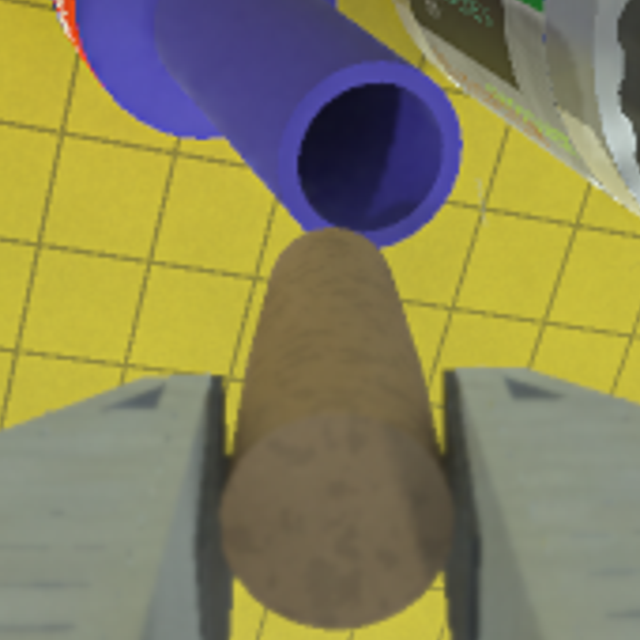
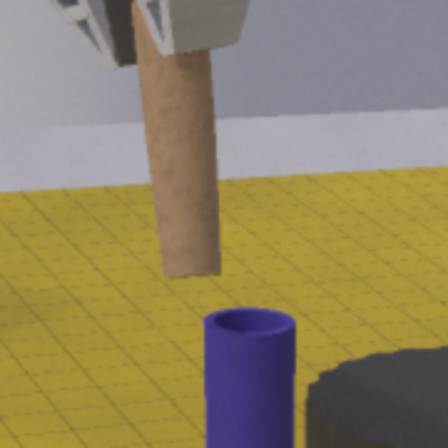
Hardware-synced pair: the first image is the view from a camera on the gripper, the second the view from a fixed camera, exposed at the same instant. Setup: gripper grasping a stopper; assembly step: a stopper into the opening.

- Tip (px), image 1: [331, 288]
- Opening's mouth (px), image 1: [371, 158]
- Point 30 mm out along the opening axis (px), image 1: [515, 293]
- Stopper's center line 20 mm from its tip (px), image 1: [333, 370]
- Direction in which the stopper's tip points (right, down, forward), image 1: [0.01, -0.35, 0.94]
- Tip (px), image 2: [193, 275]
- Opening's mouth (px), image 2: [249, 321]
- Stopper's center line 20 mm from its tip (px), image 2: [182, 157]
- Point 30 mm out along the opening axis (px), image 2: [248, 150]
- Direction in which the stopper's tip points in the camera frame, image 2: [0.06, 0.99, 0.16]
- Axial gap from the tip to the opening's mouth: 7.8 mm
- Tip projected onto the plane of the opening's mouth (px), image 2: [193, 319]
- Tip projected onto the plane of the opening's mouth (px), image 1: [302, 254]
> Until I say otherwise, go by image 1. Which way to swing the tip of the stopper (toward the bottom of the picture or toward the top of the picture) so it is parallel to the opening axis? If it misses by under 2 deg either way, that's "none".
Up
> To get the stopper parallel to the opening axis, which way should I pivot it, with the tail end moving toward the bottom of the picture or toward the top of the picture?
Down
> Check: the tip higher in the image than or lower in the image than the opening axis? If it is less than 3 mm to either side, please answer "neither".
Lower
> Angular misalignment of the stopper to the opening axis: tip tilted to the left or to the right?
Right
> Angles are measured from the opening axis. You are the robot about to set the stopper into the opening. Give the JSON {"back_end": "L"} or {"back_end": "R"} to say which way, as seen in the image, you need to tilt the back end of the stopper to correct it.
{"back_end": "R"}
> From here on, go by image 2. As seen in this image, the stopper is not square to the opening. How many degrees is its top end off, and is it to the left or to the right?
4 degrees, to the left
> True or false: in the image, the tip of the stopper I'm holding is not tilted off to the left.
True
